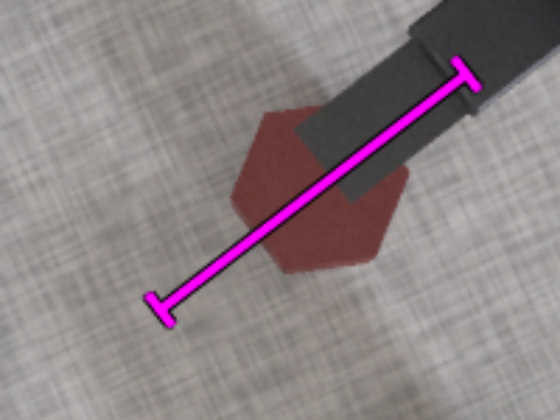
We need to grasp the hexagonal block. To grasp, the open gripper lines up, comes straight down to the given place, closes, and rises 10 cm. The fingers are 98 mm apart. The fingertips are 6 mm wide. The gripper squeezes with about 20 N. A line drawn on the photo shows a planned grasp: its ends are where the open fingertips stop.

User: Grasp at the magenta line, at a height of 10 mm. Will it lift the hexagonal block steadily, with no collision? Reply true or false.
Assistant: true
